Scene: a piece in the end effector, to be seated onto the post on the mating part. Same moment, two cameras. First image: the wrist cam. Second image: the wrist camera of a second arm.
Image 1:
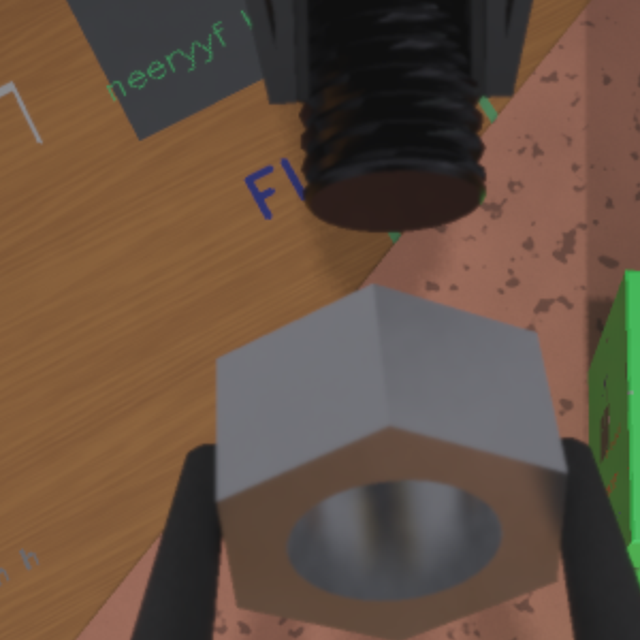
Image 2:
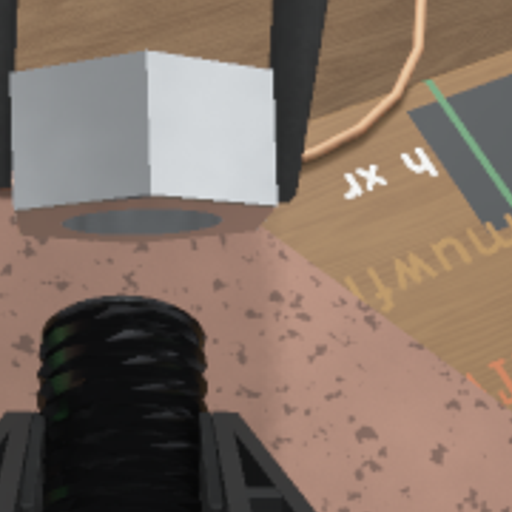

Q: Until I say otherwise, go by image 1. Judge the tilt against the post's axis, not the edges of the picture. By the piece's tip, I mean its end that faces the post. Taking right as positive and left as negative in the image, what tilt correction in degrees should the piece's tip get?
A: 3°
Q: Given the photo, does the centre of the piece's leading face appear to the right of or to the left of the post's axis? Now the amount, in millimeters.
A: 3 mm left
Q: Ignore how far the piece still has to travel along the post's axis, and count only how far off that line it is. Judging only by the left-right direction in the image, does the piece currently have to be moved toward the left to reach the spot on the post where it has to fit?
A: No
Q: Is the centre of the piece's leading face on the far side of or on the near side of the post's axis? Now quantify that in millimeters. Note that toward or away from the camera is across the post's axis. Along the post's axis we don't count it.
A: 6 mm to the far side
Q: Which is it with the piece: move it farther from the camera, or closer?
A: Move it closer to the camera, 6 mm.
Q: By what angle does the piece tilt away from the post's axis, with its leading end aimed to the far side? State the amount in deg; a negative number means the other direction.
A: 24
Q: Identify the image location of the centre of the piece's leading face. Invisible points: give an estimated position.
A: (379, 401)
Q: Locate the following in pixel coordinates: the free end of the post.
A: (395, 203)
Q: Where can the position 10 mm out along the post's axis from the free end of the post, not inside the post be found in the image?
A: (400, 294)
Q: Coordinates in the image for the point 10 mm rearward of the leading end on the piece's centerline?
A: (387, 481)
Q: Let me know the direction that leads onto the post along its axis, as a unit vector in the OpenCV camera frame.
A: [-0.03, -0.92, 0.39]
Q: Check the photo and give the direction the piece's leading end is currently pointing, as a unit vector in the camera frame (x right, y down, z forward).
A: [-0.05, -0.67, 0.74]
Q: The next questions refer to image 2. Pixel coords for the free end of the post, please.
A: (122, 334)
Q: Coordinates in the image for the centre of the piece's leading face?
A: (142, 222)
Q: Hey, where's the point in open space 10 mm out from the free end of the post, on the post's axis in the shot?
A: (123, 262)
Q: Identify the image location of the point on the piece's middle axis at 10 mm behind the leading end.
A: (140, 145)
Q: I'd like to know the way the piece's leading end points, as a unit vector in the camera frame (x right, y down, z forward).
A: [0.03, 1.00, -0.04]
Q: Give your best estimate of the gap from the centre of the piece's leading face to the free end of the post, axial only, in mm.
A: 20
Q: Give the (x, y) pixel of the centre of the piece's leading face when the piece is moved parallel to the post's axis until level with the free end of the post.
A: (142, 358)
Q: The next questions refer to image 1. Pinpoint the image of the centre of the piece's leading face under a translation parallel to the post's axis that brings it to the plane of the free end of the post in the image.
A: (371, 223)
